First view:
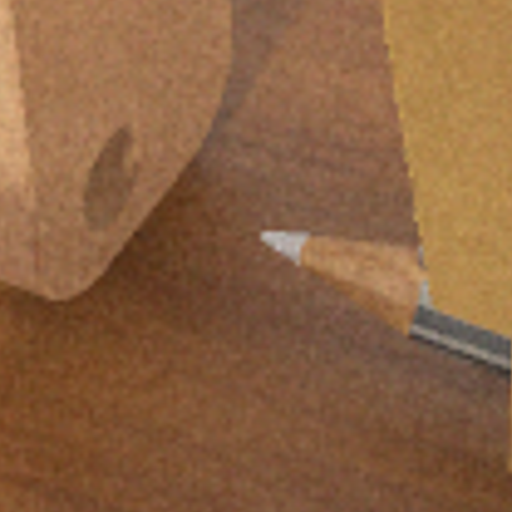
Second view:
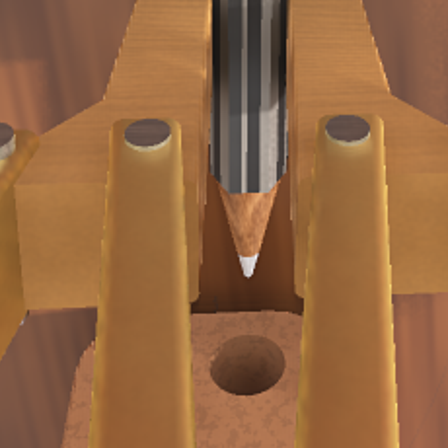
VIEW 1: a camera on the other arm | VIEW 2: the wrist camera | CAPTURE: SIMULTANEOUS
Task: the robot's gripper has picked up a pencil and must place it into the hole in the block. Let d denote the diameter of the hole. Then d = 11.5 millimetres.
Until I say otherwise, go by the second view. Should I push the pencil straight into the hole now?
Yes. It's lined up and straight, so push it straight in.
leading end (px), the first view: (264, 235)
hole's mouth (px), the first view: (112, 179)
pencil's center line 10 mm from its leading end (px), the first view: (353, 268)
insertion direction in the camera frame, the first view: [-0.87, -0.33, 0.36]
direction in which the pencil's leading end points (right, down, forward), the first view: [-0.87, -0.33, 0.36]
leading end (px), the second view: (248, 274)
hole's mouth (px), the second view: (247, 364)
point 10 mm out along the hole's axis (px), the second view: (247, 314)
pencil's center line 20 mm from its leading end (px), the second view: (248, 163)
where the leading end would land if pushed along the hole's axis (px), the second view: (247, 363)
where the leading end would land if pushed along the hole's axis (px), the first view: (112, 179)
